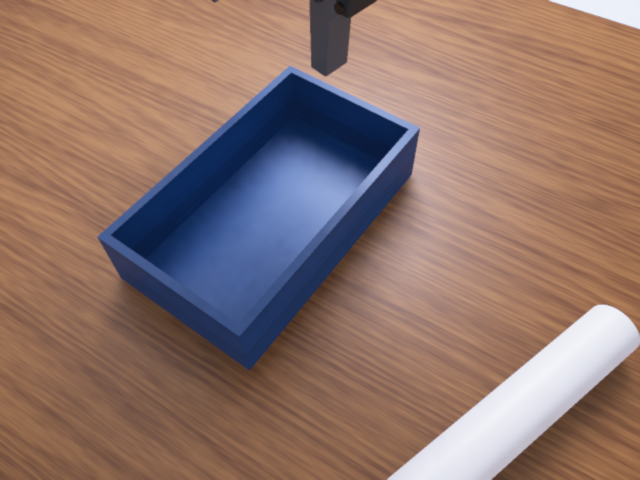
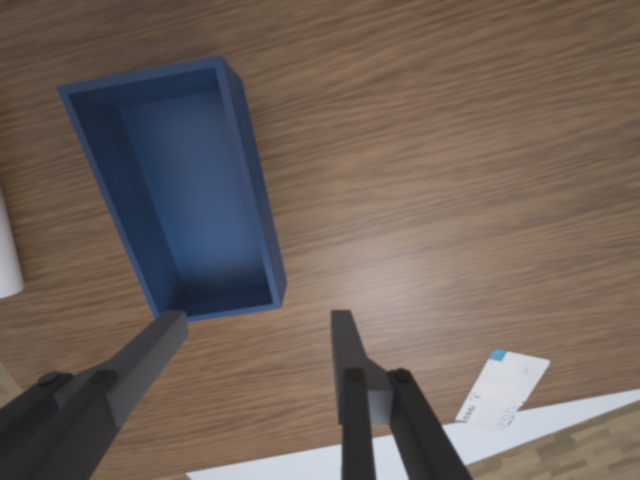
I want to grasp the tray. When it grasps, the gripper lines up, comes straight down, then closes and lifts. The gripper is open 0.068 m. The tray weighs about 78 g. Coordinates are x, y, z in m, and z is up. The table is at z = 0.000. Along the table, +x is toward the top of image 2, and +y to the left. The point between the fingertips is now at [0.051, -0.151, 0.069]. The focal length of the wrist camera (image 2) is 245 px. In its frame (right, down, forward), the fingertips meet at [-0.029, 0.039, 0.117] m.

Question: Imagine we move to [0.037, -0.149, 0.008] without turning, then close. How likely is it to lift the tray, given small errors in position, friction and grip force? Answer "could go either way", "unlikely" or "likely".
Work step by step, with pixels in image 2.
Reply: Open fingertips: [229, 287] and [322, 286]
Their height above the table: 0.008 m
Way in: a finger hits the tray at [215, 317].
Answer: unlikely

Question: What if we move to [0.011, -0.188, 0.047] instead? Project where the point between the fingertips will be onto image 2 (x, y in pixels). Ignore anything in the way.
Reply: [332, 354]

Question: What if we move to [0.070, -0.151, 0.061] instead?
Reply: [260, 280]

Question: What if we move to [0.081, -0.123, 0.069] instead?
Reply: [190, 266]

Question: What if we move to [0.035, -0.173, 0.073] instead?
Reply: [304, 355]

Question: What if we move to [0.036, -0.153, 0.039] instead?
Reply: [275, 313]
